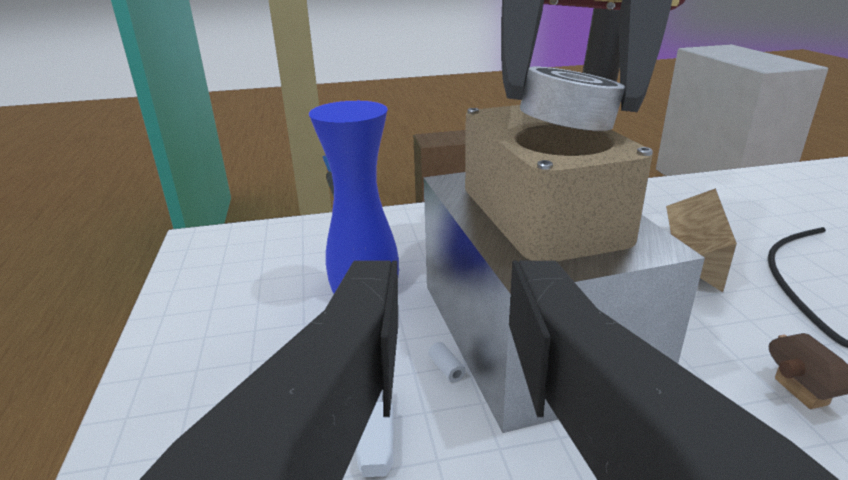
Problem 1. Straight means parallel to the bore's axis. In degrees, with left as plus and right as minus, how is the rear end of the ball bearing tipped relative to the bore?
-9.4°
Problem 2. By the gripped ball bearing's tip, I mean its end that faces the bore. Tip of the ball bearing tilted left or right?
Left
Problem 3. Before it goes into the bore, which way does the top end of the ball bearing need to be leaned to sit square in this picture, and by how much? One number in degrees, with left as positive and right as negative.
9.4°
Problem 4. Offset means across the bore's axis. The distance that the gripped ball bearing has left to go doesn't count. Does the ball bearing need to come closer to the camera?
Yes.
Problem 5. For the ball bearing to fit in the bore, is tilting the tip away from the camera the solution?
Yes
